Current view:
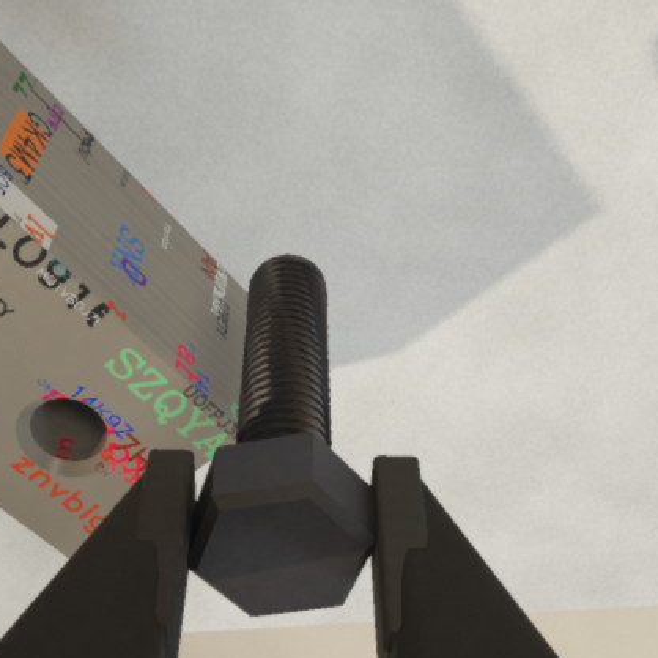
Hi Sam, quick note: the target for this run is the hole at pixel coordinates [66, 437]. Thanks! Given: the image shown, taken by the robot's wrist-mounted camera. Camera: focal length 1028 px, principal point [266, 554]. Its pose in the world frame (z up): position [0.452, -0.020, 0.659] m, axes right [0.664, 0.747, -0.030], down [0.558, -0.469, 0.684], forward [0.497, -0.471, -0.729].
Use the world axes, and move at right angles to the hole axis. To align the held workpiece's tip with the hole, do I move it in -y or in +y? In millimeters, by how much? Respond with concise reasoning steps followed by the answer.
Move right ≈ -30.4 mm, along [0.81, 0.59, 0.00]
Move away from the camera ≈ 35.8 mm, along [0.59, -0.81, 0.00]
y: -30.4 × 0.59 + 35.8 × -0.81 = -46.9 mm
Answer: -y, 46.9 mm

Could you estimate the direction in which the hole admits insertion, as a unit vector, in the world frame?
[0.00, 0.00, -1.00]

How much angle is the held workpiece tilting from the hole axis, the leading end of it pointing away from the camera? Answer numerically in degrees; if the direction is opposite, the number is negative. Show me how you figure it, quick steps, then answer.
If it were straight, the held workpiece would be seen about 29° from end-on
It's seen about 29° from end-on
Its back end leans 29 - 29 = 0°
Answer: 0

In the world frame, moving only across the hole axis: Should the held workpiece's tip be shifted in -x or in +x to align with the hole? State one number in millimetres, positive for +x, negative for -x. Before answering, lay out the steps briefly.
Move right ≈ -30.4 mm, along [0.81, 0.59, 0.00]
Move away from the camera ≈ 35.8 mm, along [0.59, -0.81, 0.00]
x: -30.4 × 0.81 + 35.8 × 0.59 = -3.5 mm
Answer: -3.5

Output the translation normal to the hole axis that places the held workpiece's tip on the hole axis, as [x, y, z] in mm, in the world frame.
[-3.4, -46.8, 0.0]

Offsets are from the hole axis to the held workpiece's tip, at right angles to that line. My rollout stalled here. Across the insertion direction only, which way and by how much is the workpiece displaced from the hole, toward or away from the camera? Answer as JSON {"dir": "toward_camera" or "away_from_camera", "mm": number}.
{"dir": "toward_camera", "mm": 35.8}

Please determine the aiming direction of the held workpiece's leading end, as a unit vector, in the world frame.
[0.00, 0.00, -1.00]

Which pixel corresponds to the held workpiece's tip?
[288, 288]

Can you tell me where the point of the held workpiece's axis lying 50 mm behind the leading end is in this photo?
[281, 505]

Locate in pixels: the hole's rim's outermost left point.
[27, 430]

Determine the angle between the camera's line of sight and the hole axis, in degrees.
39°

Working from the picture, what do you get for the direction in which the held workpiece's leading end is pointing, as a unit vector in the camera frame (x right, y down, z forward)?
[0.03, -0.68, 0.73]

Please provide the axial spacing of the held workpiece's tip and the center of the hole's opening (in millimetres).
0.2 mm

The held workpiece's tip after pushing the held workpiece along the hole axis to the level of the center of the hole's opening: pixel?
[288, 288]
